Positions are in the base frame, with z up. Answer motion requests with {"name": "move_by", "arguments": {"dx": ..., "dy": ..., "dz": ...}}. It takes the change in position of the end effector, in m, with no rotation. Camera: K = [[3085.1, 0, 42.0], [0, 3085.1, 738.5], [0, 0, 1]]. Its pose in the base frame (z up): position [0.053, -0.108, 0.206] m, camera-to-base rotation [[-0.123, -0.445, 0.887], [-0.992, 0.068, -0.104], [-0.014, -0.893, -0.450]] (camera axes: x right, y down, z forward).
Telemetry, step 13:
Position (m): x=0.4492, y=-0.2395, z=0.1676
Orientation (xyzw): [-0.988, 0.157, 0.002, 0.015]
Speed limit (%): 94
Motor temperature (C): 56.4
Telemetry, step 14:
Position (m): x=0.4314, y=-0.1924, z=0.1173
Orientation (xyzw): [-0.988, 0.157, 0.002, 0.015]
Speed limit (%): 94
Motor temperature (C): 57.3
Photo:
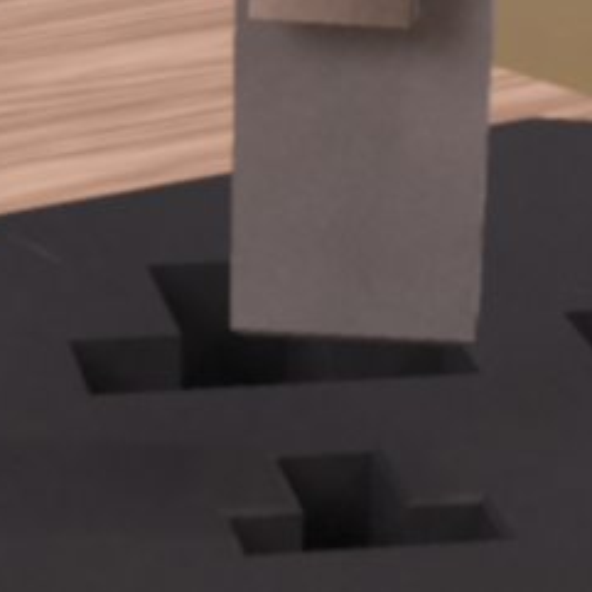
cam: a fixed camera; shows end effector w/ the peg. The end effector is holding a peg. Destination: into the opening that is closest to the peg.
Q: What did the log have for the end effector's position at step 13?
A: x=0.4492, y=-0.2395, z=0.1676

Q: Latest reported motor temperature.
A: 57.3 C

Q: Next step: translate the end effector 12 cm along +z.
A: {"name": "move_by", "arguments": {"dx": 0.0000, "dy": 0.0000, "dz": 0.1200}}

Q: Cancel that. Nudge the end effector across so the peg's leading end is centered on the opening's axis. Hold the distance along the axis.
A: {"name": "move_by", "arguments": {"dx": 0.0008, "dy": 0.0007, "dz": 0.0000}}
